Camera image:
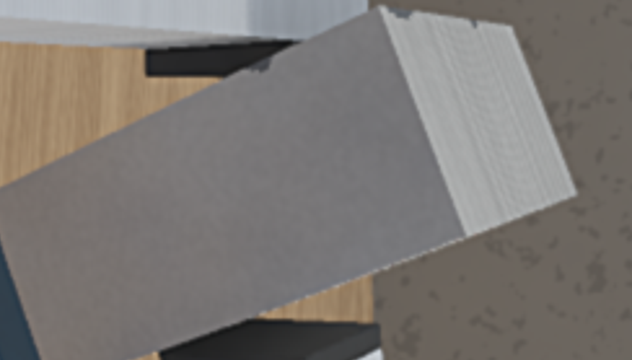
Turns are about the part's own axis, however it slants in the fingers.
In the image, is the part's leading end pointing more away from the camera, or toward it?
Away
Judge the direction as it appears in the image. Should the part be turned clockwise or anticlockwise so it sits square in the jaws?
Clockwise
